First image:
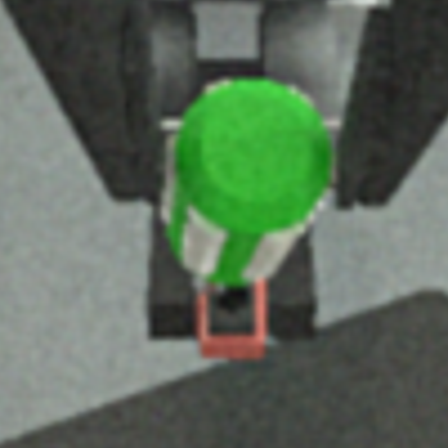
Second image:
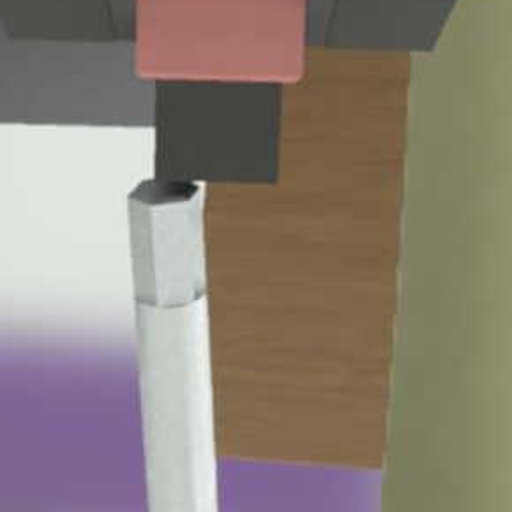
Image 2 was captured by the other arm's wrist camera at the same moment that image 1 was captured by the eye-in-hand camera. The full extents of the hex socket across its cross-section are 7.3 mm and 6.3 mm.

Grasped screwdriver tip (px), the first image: x=209, y=282
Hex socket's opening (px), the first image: x=232, y=297
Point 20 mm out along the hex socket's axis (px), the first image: x=232, y=266
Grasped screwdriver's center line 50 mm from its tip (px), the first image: x=227, y=230
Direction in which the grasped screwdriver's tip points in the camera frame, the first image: [-0.07, 0.10, 0.99]
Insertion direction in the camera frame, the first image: [0.00, 0.23, 0.97]
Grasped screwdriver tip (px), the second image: x=163, y=187
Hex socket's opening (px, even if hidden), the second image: x=216, y=166
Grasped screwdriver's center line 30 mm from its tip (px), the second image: x=181, y=479
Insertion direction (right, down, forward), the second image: [0.03, -0.98, -0.21]
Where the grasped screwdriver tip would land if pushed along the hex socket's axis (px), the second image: x=163, y=172
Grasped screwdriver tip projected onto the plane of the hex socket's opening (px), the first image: x=209, y=283
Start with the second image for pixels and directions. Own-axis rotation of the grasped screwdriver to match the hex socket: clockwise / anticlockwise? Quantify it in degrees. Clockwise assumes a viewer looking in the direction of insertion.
Clockwise, 17°
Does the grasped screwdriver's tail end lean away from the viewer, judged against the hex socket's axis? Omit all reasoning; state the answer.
Yes
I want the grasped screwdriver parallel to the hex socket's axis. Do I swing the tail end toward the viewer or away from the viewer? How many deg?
Toward, 8°
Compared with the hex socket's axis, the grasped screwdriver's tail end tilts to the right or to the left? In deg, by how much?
Right, 4°
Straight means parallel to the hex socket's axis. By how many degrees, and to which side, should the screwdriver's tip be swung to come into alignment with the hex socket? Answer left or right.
4 degrees, right
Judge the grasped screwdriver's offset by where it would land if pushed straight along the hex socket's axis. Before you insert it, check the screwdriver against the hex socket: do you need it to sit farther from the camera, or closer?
Farther
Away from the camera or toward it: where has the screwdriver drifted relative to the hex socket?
Toward it
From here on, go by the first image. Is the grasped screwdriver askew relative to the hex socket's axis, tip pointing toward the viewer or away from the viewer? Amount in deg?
Away, 8°
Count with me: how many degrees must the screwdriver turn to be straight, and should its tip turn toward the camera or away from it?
8 degrees, toward the camera.
